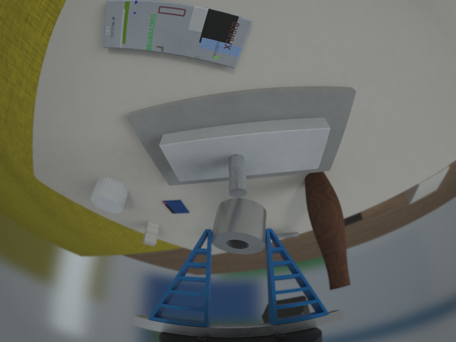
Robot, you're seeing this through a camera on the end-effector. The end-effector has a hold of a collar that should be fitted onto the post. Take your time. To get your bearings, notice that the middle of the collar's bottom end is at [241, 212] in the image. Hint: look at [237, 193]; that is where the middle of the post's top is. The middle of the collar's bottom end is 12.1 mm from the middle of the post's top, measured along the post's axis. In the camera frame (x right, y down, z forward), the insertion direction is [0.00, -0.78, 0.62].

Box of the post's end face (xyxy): [228, 188, 246, 197]
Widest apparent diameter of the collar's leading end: 49 px
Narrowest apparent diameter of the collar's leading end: 27 px
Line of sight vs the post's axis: 58°
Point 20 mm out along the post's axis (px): [238, 223]
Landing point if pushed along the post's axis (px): [241, 195]
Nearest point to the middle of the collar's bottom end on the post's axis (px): [238, 210]
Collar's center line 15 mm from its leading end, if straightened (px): [242, 236]
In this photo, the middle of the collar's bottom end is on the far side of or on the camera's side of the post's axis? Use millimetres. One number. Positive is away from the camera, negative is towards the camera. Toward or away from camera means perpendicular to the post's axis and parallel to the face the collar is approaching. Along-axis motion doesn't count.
3.1
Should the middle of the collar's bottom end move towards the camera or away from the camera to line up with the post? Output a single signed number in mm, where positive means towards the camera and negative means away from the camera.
3.1
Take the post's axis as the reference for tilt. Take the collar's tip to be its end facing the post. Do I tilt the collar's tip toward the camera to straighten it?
Yes.
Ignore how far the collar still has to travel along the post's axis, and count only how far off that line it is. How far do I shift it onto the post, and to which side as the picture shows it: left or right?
1.9 mm to the left
